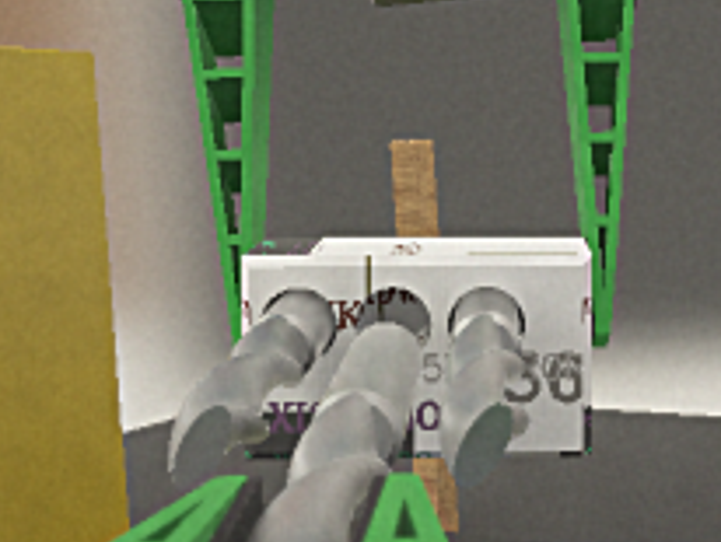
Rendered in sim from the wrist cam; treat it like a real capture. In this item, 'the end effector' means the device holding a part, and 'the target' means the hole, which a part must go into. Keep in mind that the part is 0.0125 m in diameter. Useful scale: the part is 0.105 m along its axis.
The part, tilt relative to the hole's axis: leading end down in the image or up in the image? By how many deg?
0°
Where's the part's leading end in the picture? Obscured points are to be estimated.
(386, 357)
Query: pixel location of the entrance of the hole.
(392, 325)
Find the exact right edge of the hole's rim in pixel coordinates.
(431, 324)
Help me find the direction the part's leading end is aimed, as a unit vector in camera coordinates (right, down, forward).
[-0.04, -0.09, 1.00]
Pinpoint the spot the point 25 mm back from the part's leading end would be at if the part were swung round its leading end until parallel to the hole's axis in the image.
(371, 395)
